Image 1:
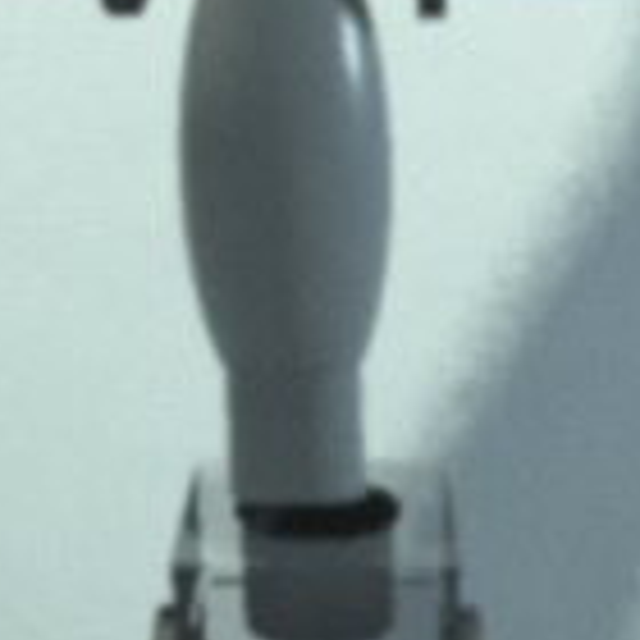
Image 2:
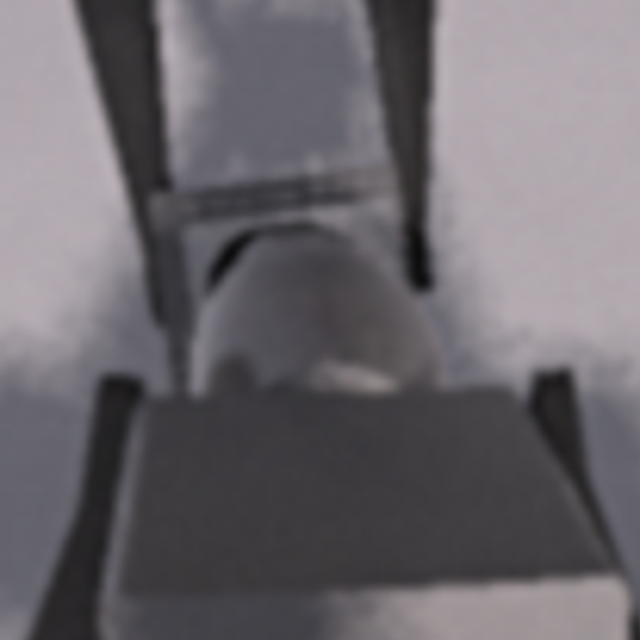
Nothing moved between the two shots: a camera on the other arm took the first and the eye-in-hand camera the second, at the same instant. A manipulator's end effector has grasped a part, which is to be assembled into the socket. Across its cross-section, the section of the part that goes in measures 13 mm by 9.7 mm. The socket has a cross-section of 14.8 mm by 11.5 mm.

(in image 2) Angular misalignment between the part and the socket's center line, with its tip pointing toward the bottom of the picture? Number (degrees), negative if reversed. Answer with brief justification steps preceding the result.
Tip at [301, 275]
50 mm back along its center line: [329, 438]
If it were straight, that would be at [269, 226]
The difference has a component of 210.7 px toward the bottom of the picture
At about 13.66 px/mm, that's 210.7 / 13.66 = 15.4 mm
Its rear end leans asin(15.4 / 50) = 18° that way, so its tip points toward the top of the picture
=> -18

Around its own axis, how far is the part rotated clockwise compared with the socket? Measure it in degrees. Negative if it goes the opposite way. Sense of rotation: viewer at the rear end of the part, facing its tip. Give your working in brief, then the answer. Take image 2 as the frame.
Across its tip, its midline runs from [240, 275] to [362, 273]
Matched to the socket, that would run from [240, 283] to [361, 266]
So it's rolled about 7° clockwise
=> +7

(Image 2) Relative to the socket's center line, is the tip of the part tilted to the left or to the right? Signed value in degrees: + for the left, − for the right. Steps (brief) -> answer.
Tip at [301, 275]
50 mm back along its center line: [329, 438]
If it were straight, that would be at [269, 226]
The difference has a component of 59.3 px to the right
At about 13.93 px/mm, that's 59.3 / 13.93 = 4.3 mm
Its rear end leans asin(4.3 / 50) = 5° that way, so its tip points to the left
=> +5

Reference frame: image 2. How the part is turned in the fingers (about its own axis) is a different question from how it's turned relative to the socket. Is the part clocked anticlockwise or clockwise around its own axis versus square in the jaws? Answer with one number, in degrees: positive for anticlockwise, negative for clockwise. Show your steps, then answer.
Across its tip, its midline runs from [240, 275] to [362, 273]
Square in the fingers, that would run from [240, 276] to [362, 273]
So it's rolled about 1° clockwise
=> -1
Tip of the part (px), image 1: [298, 495]
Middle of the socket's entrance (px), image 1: [317, 508]
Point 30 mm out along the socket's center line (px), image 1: [314, 202]
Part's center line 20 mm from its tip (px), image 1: [289, 283]
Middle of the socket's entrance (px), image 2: [285, 285]
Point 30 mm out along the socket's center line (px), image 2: [265, 262]
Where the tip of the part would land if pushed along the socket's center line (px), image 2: [302, 276]
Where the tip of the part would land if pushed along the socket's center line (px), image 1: [298, 512]
